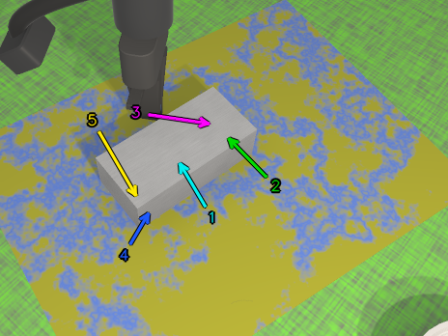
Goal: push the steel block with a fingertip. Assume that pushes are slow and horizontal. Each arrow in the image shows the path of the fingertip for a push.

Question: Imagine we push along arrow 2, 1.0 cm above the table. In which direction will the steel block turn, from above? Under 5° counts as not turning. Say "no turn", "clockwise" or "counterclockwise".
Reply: counterclockwise
